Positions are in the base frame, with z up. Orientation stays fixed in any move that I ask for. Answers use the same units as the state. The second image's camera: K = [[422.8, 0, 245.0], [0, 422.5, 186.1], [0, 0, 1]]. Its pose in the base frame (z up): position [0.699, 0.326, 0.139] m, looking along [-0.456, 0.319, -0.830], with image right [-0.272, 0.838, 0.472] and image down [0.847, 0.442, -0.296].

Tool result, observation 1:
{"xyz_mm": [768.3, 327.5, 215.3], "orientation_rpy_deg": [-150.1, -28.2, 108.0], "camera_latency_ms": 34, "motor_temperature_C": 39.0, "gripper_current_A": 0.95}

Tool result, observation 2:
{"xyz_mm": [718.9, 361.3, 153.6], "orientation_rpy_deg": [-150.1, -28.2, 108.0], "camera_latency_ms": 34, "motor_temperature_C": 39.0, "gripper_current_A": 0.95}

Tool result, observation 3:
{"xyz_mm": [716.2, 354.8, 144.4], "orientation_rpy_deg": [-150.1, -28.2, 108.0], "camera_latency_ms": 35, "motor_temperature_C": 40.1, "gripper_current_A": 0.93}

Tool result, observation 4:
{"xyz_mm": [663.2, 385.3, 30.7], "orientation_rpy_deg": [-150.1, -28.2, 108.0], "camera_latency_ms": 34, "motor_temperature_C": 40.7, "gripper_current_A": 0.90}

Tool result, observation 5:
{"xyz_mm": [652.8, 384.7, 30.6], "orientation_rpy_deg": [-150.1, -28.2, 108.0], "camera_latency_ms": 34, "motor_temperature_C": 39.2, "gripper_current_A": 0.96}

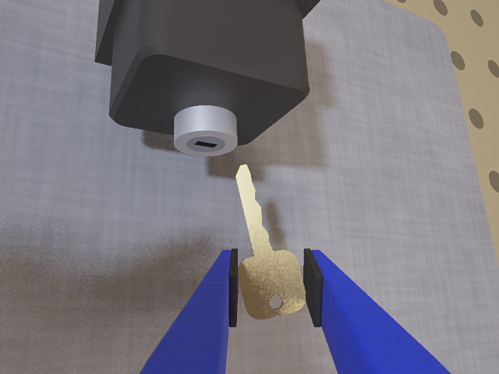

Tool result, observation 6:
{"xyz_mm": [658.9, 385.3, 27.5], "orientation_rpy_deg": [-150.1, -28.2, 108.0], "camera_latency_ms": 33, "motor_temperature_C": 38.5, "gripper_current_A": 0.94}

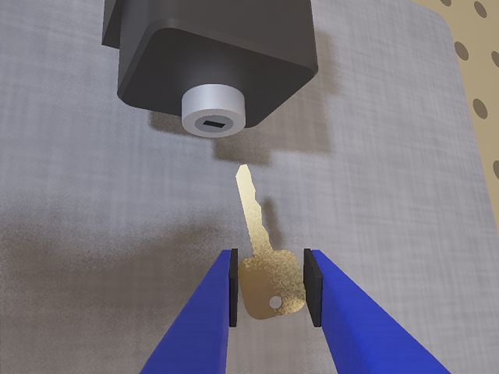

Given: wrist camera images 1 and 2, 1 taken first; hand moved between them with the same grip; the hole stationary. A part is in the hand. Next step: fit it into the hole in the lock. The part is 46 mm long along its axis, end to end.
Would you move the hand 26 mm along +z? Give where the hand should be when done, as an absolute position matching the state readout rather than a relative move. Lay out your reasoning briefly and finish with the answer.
Now at [658.9, 385.3, 27.5]
Move by [0.0, 0.0, 26.0]
x: 658.9 + 0.0 = 658.9
y: 385.3 + 0.0 = 385.3
z: 27.5 + 26.0 = 53.5
Answer: [658.9, 385.3, 53.5]
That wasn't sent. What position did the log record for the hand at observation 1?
[768.3, 327.5, 215.3]
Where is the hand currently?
[658.9, 385.3, 27.5]
